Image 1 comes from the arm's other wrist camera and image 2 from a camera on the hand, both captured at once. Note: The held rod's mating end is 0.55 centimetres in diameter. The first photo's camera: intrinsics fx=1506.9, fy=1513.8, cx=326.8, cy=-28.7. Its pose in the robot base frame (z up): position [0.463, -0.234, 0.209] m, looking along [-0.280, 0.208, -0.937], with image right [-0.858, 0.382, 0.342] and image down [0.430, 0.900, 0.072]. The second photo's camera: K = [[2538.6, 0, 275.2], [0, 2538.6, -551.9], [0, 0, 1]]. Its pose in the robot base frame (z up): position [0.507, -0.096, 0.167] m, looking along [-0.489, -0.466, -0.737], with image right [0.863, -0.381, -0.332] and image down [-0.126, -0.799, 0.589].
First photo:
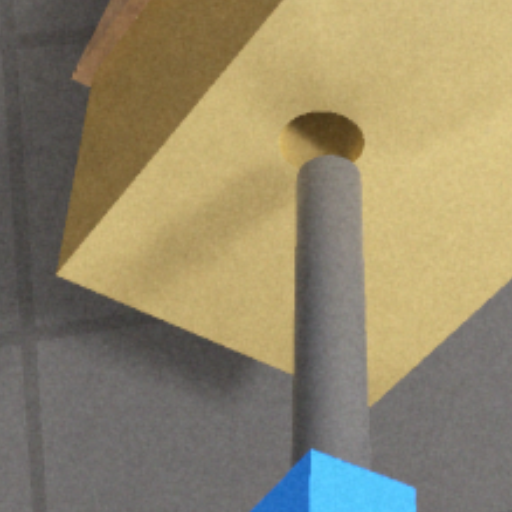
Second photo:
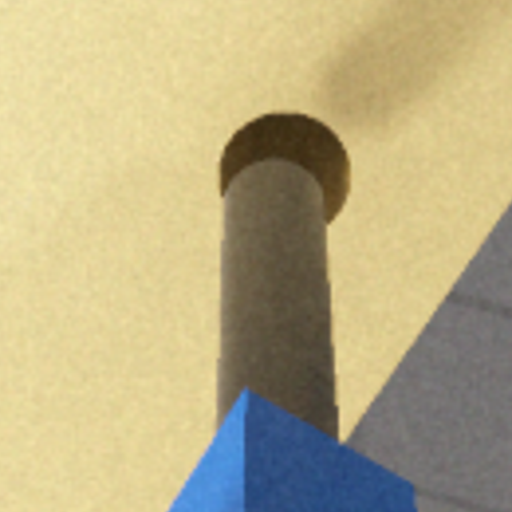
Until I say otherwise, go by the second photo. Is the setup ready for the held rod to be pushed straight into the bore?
Yes. It's lined up and straight, so slide it straight in.
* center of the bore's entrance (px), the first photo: (321, 143)
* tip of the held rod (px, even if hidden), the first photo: (329, 174)
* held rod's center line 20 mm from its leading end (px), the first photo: (330, 365)
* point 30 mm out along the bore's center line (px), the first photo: (320, 439)
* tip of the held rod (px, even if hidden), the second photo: (273, 204)
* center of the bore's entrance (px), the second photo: (284, 176)
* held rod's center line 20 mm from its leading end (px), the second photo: (276, 383)
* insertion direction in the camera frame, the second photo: [-0.01, -0.10, 0.99]
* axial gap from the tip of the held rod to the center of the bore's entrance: 3.8 mm
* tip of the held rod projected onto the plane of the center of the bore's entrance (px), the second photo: (273, 176)
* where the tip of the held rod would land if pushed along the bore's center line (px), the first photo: (328, 142)
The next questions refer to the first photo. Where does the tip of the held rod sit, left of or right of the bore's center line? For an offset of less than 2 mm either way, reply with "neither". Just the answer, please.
neither
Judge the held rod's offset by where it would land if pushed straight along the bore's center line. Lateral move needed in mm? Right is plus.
-0.6 mm
